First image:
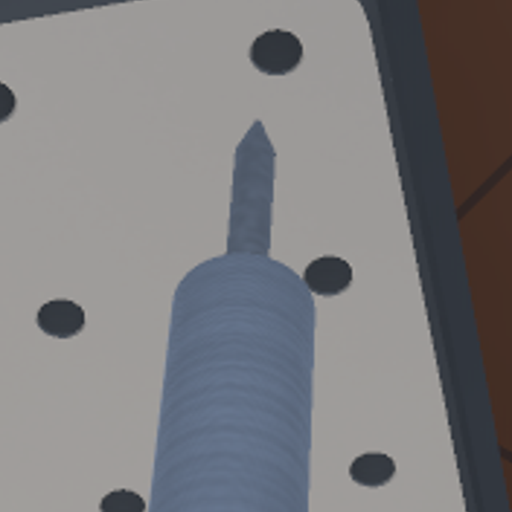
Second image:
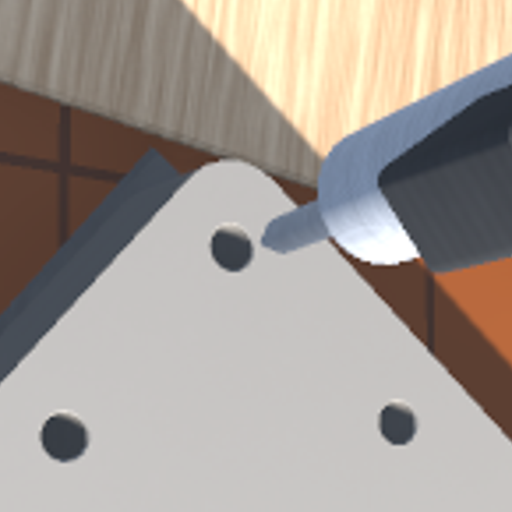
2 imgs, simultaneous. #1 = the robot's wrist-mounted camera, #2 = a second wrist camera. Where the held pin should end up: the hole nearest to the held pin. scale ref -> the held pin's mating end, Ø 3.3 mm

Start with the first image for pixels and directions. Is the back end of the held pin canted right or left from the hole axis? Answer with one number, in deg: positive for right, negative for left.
-3
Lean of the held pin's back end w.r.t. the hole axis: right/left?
left
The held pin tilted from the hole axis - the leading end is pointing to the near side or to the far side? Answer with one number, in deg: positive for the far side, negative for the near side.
3
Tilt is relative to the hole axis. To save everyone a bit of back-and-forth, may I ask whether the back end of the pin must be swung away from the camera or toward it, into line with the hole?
Away
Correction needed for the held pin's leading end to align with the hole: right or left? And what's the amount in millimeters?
right, 1.8 mm
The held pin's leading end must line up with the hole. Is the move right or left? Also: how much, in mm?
right, 1.8 mm
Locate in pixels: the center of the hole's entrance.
(277, 52)
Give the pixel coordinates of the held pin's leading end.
(257, 121)
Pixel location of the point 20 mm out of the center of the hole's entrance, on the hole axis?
(282, 192)
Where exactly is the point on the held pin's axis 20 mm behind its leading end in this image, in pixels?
(247, 261)
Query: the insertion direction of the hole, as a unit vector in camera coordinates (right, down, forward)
[0.00, -0.65, 0.76]
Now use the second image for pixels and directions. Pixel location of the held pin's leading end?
(262, 243)
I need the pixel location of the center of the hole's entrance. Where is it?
(232, 247)
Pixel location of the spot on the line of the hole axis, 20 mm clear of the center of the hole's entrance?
(323, 220)
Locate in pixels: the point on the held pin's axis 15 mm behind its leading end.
(324, 218)
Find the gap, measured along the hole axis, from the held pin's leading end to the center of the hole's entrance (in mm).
10.5 mm
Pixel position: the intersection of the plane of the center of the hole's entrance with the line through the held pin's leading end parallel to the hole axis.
(217, 255)
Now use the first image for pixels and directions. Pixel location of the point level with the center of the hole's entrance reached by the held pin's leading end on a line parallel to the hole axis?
(256, 50)
